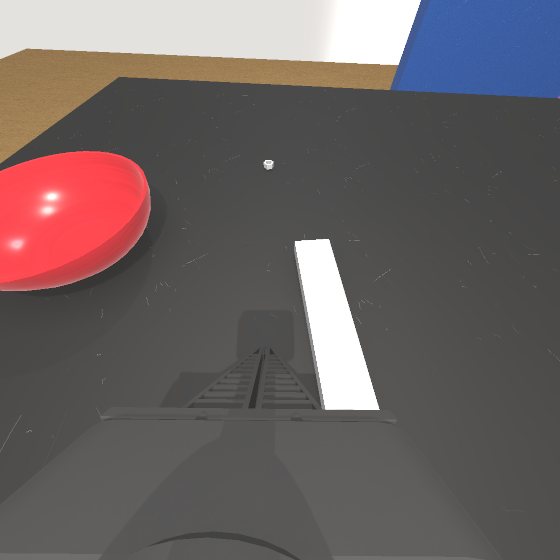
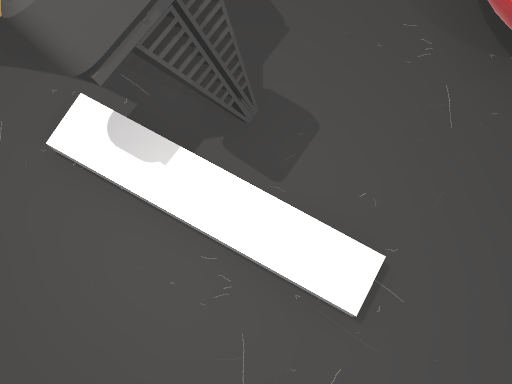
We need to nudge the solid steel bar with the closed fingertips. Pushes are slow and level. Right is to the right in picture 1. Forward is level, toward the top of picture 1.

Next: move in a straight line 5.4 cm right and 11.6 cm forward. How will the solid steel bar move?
It slides, and turns clockwise by about 15° (seen from above).
